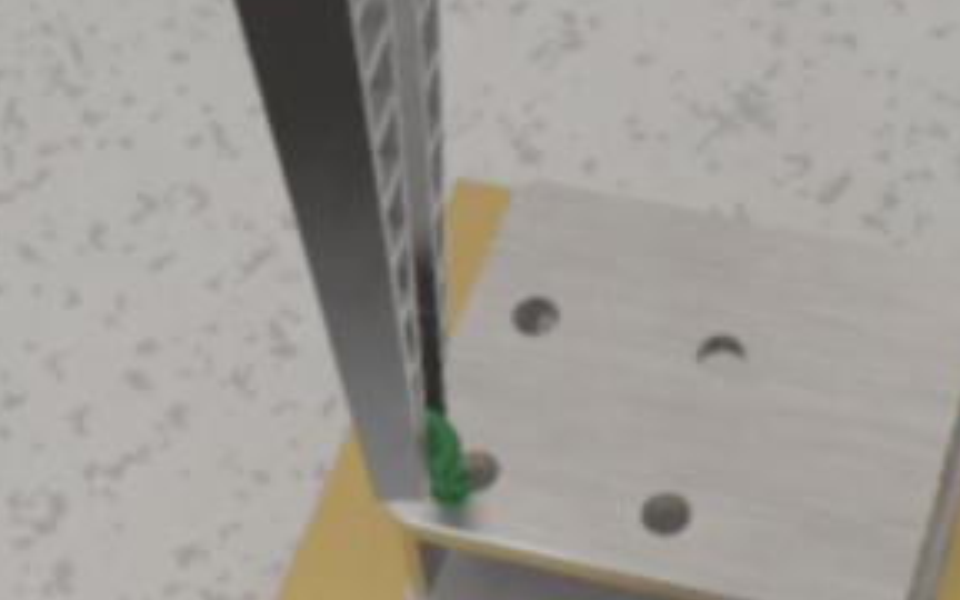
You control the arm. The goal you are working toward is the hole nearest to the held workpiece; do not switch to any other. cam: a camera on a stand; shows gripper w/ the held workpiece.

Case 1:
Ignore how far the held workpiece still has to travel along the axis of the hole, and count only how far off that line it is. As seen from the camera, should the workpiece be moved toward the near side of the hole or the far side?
far
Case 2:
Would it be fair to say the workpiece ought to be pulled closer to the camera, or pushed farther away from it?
pushed
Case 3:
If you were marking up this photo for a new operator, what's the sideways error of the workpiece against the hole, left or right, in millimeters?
Left, 4.7 mm
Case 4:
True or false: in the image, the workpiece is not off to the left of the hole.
False
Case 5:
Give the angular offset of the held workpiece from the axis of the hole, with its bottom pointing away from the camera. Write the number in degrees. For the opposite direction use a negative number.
+26
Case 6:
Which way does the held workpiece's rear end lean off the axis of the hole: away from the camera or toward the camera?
Toward
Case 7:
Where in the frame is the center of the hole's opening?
[474, 471]
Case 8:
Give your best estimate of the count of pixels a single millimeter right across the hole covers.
5.5
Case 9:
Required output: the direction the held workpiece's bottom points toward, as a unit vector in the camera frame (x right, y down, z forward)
[0.02, 0.23, 0.97]
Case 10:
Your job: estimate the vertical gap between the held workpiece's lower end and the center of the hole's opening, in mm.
1.8 mm
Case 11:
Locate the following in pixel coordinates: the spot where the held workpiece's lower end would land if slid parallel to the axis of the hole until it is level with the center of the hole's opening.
[451, 492]
